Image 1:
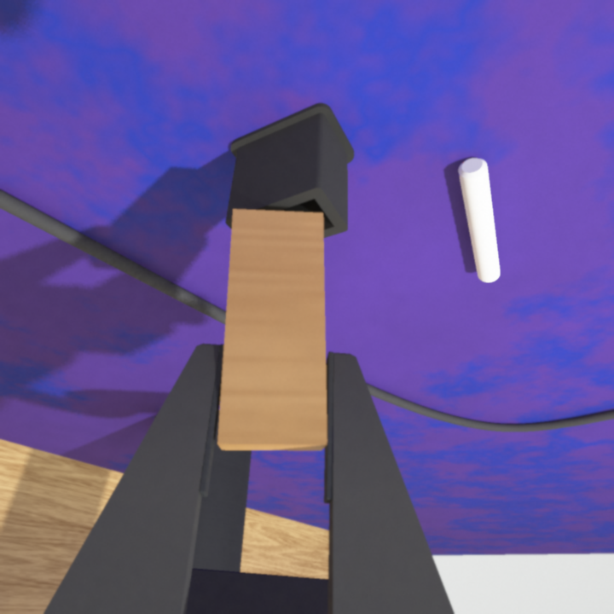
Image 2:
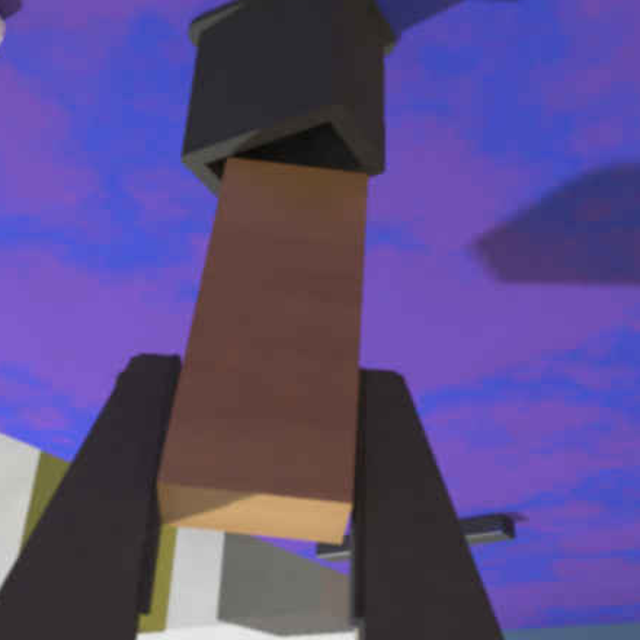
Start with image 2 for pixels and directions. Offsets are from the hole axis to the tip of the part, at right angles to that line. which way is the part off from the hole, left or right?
right
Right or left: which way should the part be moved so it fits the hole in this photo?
left
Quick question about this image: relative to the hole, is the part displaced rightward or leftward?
It's displaced rightward.
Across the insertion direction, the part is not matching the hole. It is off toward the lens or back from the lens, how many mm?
Back from the lens, 3.6 mm.
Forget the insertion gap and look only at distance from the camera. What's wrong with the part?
Too far from the camera.
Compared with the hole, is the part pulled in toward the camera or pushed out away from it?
Pushed out
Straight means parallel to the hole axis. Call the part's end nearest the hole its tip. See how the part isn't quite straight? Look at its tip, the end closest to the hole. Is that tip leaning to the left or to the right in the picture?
Right
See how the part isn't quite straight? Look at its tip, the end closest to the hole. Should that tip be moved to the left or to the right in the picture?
Left
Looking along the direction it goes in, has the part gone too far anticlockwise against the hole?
No
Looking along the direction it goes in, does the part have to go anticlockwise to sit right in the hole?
Yes
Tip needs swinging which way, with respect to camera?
Toward the camera.
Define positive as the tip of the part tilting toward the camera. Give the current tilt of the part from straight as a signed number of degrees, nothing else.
-9
